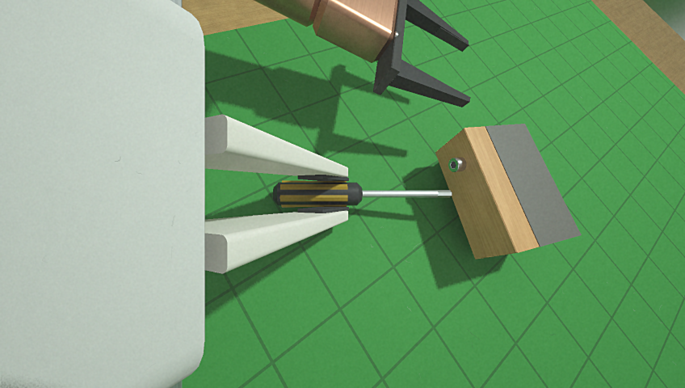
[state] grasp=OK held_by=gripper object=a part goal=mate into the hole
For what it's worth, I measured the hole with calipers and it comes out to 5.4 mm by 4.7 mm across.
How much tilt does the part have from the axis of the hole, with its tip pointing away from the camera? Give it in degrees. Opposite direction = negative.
-13.3
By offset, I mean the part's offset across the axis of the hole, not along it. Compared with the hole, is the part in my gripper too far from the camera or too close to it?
It's too far from the camera.
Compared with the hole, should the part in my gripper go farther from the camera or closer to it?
It should go closer to the camera.
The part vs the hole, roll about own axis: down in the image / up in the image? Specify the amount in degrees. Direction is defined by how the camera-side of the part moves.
Hard to tell from this view: probably between 4.0° up and 41.0° down. A closer look or another angle would help.
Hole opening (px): [453, 165]
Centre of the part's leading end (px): [450, 193]
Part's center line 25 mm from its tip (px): [415, 193]
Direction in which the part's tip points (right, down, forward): [1.00, 0.00, 0.09]
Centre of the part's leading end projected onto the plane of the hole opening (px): [454, 193]
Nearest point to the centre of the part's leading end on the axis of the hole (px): [449, 165]
